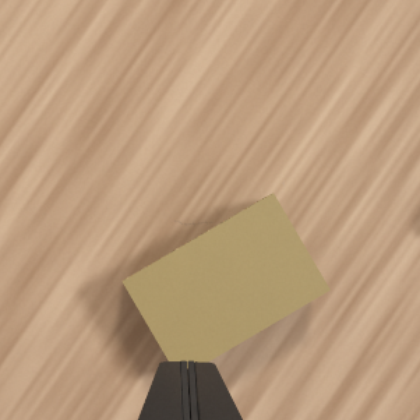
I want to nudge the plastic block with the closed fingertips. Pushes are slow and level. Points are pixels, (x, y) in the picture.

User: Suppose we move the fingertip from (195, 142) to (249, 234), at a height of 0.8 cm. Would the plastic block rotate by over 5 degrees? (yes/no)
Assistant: yes
